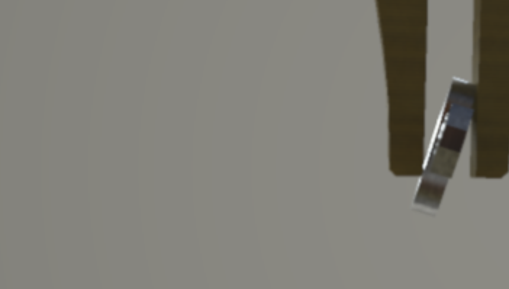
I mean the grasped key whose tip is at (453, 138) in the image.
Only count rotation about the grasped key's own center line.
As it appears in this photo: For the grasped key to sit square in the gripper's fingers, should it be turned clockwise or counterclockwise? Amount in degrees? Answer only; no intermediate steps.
16° counterclockwise
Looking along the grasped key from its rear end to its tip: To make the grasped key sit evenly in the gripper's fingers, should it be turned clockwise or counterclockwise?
Clockwise
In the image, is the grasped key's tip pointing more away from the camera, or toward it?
Toward
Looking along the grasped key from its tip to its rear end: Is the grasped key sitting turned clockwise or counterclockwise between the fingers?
Clockwise
